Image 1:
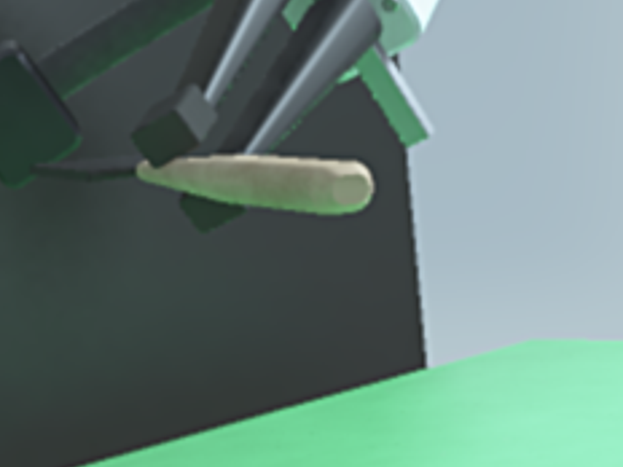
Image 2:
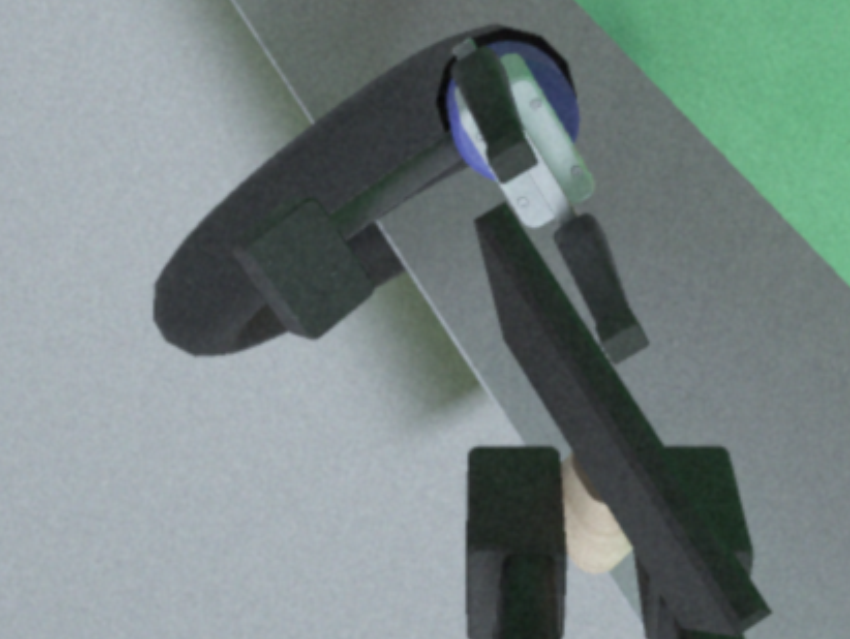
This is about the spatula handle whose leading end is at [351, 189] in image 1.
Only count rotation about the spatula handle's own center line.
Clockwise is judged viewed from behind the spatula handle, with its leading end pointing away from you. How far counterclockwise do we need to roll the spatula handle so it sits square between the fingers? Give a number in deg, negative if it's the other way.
-31
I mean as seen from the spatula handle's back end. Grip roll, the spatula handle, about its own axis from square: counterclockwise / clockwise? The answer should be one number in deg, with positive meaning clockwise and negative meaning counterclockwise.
-31
